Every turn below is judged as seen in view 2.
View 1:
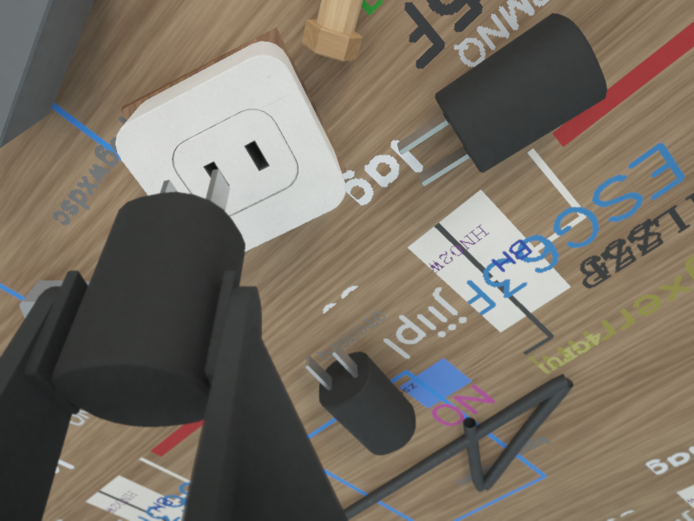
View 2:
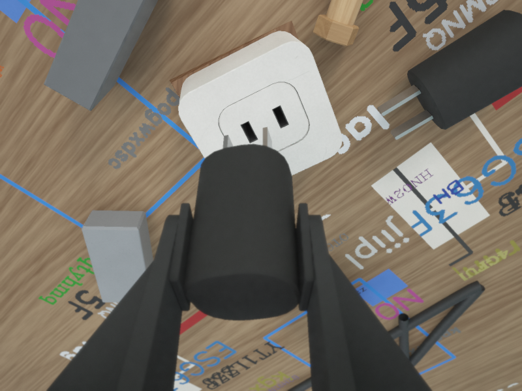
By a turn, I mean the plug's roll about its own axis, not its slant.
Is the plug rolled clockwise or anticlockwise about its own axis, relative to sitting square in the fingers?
anticlockwise
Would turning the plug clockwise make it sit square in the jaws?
yes
